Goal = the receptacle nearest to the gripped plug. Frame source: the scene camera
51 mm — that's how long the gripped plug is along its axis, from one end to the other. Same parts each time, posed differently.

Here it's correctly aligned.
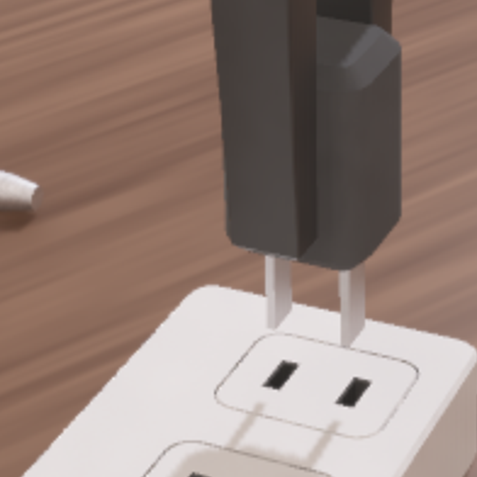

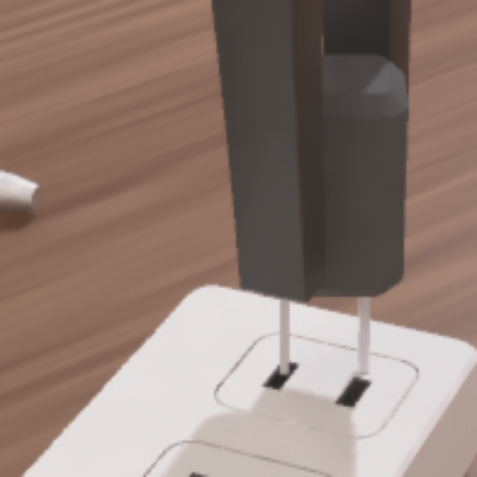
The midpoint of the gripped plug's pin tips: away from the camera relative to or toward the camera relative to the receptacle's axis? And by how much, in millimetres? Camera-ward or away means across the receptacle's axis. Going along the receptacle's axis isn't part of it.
Away, 2.0 mm
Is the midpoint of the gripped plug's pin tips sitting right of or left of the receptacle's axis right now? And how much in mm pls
Right, 1.1 mm
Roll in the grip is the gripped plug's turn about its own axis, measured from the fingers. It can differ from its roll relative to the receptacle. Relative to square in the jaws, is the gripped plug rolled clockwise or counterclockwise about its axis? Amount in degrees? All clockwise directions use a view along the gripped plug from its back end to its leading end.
Counterclockwise, 25 degrees
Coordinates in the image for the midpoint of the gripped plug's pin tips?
x=323, y=365

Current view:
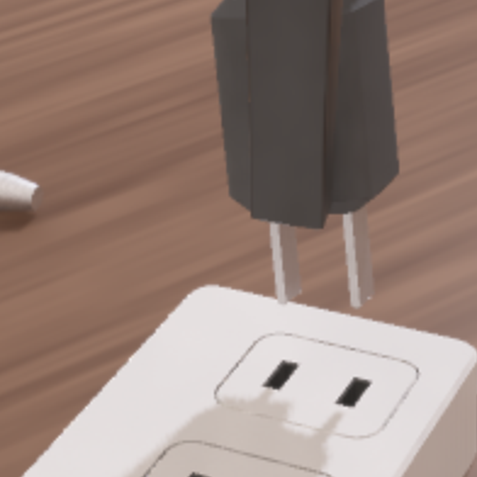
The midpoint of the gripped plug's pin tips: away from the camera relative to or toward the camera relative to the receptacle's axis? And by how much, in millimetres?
Away, 4.6 mm
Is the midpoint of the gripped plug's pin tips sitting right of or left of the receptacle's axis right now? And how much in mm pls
Right, 1.7 mm
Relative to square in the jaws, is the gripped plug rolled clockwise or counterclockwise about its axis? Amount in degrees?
Clockwise, 7 degrees
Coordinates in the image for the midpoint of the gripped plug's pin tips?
x=326, y=300

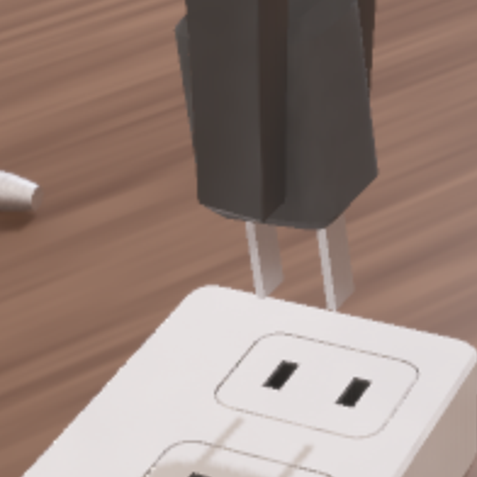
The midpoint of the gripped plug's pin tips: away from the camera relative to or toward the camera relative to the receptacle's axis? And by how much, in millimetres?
Away, 0.7 mm
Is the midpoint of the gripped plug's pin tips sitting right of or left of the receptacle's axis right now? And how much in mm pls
Left, 1.5 mm
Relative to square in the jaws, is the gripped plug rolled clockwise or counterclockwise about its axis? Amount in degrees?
0 degrees
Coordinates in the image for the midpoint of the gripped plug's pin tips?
x=305, y=296

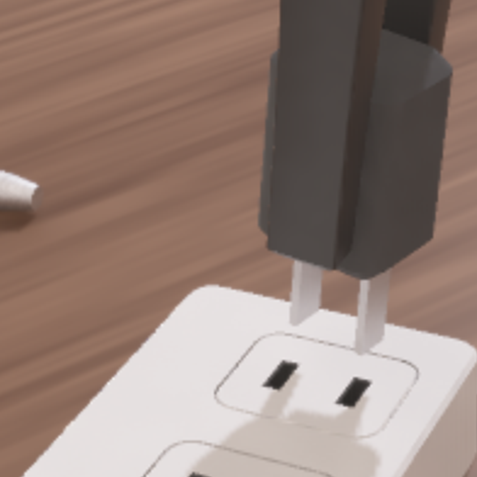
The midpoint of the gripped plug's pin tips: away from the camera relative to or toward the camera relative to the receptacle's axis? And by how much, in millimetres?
Away, 4.1 mm
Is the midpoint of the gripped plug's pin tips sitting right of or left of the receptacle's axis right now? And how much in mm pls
Right, 3.1 mm
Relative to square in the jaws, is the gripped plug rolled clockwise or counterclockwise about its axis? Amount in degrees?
Clockwise, 12 degrees
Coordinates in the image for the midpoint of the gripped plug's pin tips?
x=335, y=333
